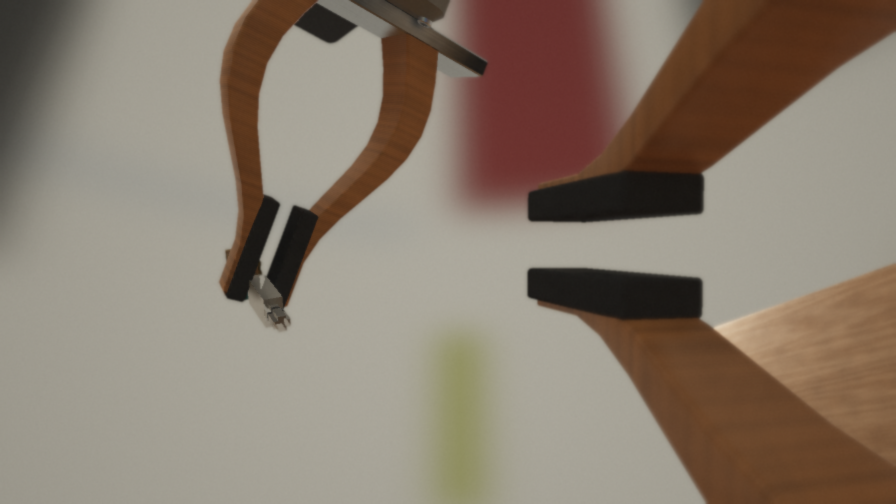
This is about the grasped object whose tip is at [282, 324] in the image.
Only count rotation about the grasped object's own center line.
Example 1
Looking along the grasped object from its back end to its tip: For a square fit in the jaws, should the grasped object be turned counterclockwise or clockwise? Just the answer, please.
counterclockwise
